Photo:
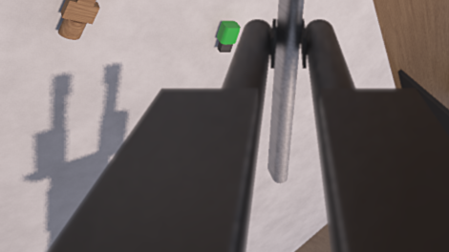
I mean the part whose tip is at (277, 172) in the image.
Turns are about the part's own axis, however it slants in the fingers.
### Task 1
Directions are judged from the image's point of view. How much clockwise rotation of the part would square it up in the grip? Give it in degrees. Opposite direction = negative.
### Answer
23

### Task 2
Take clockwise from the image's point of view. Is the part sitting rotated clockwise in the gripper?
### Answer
no

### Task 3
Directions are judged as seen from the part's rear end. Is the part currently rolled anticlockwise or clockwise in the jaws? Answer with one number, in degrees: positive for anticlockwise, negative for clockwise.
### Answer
23
